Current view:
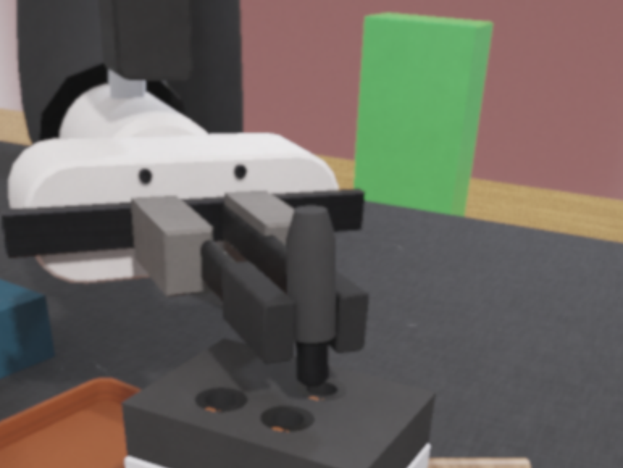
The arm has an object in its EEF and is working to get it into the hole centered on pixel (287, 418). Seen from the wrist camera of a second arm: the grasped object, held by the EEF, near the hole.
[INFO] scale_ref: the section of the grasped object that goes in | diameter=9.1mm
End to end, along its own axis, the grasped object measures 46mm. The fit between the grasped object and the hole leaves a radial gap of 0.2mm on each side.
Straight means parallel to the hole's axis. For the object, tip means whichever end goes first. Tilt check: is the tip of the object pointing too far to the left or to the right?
right
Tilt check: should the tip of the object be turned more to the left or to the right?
left
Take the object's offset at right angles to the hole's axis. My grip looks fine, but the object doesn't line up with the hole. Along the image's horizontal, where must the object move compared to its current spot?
To the left of it.
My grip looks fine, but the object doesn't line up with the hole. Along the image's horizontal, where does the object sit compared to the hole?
To the right of it.
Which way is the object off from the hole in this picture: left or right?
right
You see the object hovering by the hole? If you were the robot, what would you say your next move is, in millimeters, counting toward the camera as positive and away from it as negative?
+7.7 mm
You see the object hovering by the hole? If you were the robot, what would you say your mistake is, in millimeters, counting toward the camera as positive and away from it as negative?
-7.7 mm
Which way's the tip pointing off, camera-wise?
Toward the camera.
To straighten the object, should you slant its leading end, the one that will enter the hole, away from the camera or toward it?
away
